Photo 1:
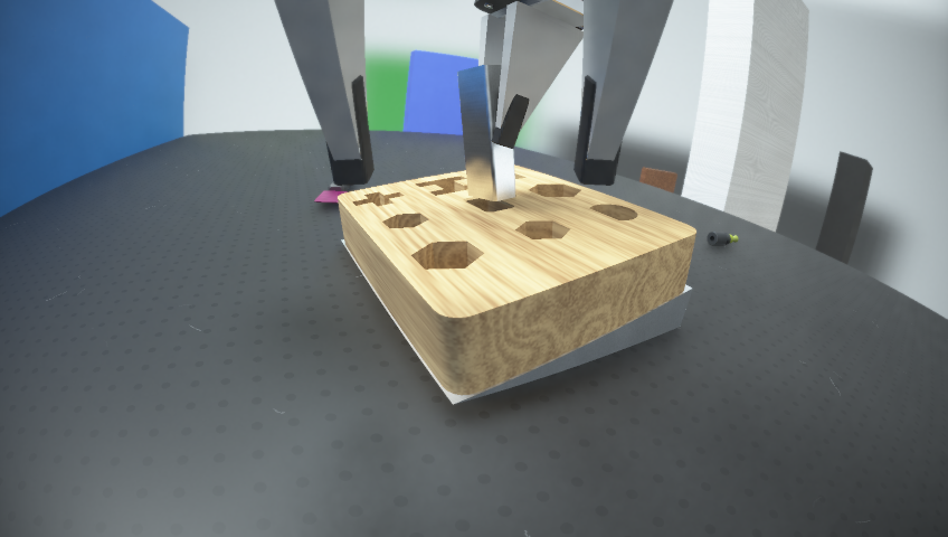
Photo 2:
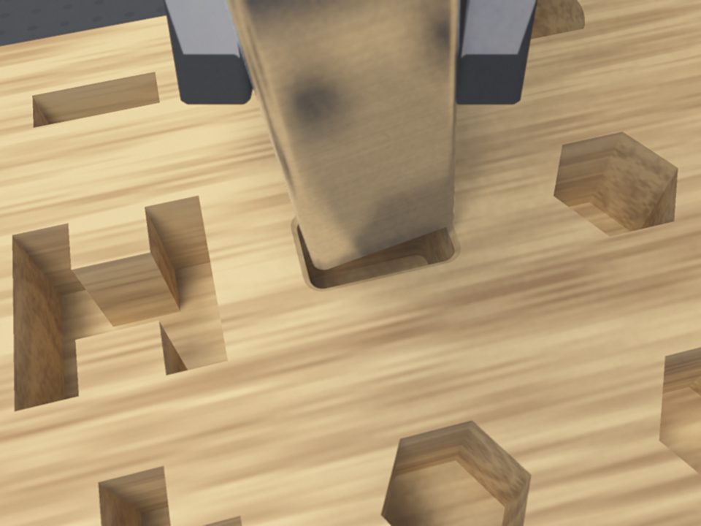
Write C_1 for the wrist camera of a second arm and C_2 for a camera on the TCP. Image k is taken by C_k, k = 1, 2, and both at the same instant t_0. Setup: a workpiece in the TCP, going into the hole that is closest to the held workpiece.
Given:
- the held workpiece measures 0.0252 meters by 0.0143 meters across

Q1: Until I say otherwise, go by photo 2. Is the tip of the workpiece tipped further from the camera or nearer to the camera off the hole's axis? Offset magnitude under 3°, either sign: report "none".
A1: none
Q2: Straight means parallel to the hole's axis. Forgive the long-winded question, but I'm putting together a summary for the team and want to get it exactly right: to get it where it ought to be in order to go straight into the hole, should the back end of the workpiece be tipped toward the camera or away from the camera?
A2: Away
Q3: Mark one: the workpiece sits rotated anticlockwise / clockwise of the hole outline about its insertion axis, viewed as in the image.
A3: anticlockwise
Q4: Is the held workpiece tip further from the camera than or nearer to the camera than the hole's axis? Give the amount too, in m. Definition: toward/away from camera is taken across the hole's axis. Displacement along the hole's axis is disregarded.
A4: further, 0.002 m
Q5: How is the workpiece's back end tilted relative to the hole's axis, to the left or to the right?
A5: left
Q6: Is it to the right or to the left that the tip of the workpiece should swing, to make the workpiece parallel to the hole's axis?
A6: left
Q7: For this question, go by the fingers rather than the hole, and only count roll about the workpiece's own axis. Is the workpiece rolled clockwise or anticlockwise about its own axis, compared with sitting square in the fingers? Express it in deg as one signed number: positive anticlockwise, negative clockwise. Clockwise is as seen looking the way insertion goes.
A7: 19
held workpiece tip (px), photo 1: x=491, y=195
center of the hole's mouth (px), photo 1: x=487, y=202
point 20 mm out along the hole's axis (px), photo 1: x=487, y=165
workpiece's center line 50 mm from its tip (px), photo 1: x=483, y=98
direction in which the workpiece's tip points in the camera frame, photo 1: [0.08, 0.92, 0.38]
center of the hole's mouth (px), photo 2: x=374, y=236
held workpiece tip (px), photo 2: x=373, y=214
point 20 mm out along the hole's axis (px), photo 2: x=375, y=164
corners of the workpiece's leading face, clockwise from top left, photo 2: x=292, y=206, x=426, y=159, x=457, y=222, x=316, y=273
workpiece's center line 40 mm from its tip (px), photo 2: x=346, y=40
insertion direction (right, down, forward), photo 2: [0.02, 0.50, 0.87]
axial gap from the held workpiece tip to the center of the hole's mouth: 0.004 m
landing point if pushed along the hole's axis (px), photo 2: x=373, y=225
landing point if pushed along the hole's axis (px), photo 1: x=491, y=202
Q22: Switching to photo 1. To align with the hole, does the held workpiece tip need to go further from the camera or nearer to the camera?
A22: nearer
